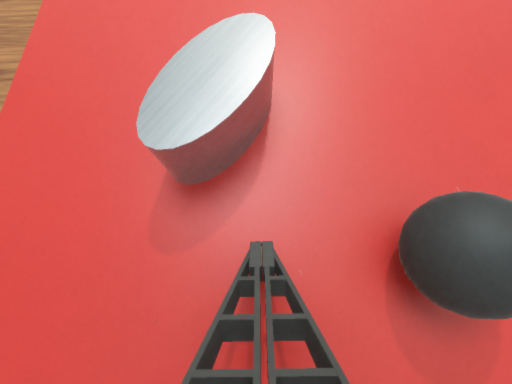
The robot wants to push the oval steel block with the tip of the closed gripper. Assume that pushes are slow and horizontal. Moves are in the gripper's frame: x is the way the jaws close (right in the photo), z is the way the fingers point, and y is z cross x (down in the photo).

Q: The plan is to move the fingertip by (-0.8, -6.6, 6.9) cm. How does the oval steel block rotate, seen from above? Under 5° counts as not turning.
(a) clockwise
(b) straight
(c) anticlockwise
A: c

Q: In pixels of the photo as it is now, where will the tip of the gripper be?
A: (244, 83)

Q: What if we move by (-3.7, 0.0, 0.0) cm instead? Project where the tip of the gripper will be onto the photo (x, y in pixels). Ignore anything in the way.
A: (185, 249)

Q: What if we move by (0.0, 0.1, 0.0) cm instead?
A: (261, 250)

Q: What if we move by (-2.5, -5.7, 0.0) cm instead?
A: (192, 132)

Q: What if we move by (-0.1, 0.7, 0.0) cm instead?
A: (259, 259)

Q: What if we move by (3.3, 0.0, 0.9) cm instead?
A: (325, 235)

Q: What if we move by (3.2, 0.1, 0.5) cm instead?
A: (326, 242)
